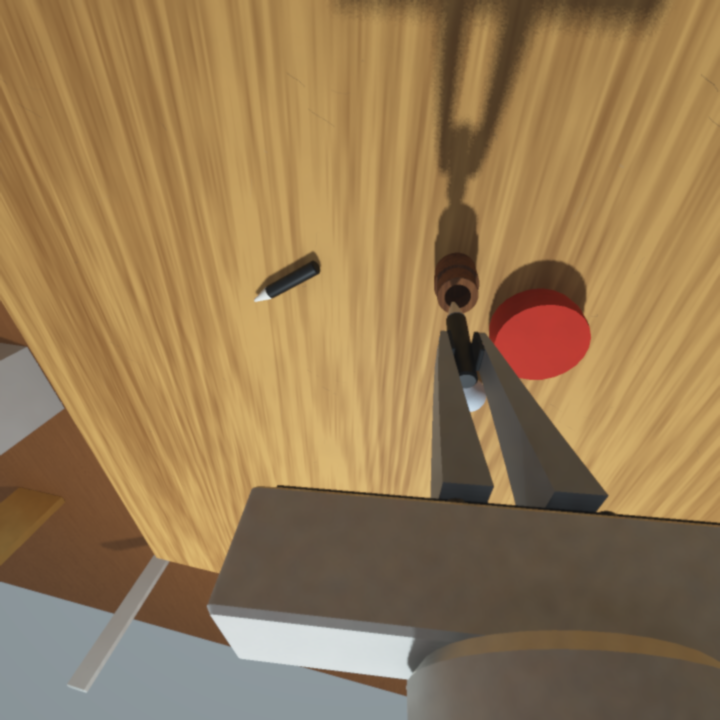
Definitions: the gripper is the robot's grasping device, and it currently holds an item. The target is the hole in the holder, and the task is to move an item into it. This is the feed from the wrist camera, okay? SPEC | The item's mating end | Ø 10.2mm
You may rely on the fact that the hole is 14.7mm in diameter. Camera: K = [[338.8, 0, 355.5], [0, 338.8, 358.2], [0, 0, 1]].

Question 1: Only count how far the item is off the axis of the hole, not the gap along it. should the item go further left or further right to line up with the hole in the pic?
further right
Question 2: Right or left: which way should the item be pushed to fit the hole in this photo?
It should be pushed to the right.
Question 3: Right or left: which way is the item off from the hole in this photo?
It's off to the left.
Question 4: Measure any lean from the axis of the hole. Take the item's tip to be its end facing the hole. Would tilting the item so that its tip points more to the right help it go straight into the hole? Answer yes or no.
yes
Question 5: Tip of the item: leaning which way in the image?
Left
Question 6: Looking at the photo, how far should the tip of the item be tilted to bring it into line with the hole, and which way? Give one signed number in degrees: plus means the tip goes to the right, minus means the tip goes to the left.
2°
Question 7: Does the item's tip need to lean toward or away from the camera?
It needs to lean away from the camera.
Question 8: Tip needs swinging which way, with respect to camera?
Away from the camera.
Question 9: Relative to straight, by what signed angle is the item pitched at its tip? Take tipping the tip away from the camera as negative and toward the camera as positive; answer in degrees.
+9°
